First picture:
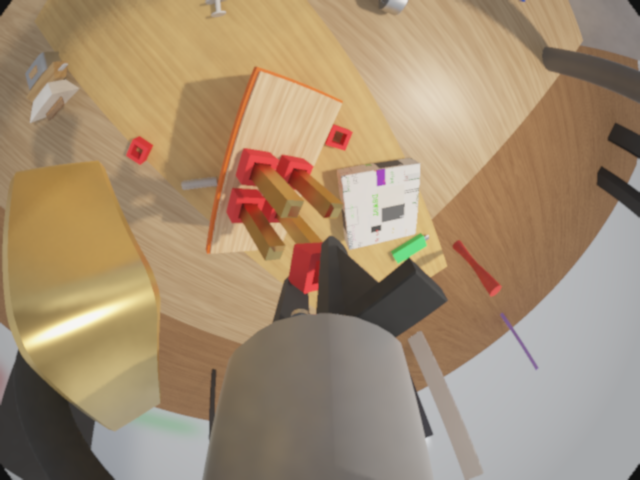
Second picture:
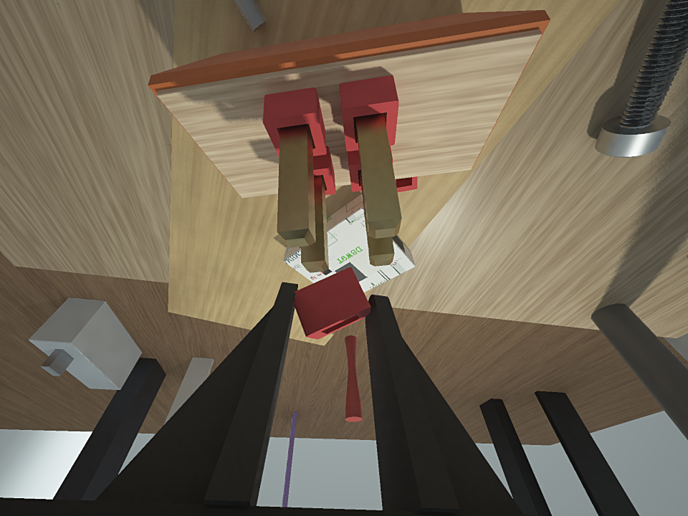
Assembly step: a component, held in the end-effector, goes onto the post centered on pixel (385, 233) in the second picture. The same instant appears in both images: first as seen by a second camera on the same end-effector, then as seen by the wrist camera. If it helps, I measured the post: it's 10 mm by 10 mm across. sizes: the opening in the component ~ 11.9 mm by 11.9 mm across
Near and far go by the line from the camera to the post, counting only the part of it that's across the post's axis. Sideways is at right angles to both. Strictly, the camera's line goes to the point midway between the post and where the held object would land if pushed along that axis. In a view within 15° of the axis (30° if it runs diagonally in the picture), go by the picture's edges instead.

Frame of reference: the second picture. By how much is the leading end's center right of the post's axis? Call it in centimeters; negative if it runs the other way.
-2.05

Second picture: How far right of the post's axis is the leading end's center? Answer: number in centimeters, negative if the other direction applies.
-2.05

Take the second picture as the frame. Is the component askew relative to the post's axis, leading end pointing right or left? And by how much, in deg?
Left, 19.9°

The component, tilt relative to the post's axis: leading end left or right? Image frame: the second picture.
Left

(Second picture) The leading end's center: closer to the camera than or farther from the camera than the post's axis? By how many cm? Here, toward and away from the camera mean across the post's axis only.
Farther, 0.85 cm

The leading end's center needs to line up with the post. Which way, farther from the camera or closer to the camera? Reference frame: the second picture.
Closer

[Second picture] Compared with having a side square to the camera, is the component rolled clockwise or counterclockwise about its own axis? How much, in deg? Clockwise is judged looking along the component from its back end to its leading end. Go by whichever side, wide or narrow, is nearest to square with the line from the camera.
Counterclockwise, 2.5°

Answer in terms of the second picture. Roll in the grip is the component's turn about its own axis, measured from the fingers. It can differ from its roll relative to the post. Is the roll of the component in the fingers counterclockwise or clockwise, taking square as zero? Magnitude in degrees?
Counterclockwise, 16.0°
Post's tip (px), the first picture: [294, 211]
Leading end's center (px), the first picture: [305, 261]
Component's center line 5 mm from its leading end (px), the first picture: [312, 265]
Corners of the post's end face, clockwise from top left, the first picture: [291, 205], [301, 206], [297, 216], [287, 216]
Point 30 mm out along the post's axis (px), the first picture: [330, 252]
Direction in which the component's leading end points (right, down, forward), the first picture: [-0.66, -0.32, 0.68]
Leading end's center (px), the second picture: [325, 287]
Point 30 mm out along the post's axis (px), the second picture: [399, 332]
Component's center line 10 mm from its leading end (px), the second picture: [337, 315]
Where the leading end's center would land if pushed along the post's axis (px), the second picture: [323, 249]
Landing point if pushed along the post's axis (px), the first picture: [293, 244]
